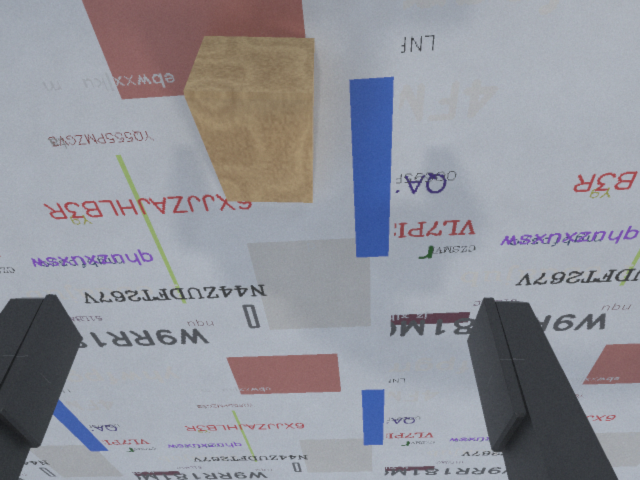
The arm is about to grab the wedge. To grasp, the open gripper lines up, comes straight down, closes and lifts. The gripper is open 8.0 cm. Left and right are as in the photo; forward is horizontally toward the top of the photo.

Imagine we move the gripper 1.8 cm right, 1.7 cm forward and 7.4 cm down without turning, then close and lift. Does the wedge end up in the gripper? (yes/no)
no
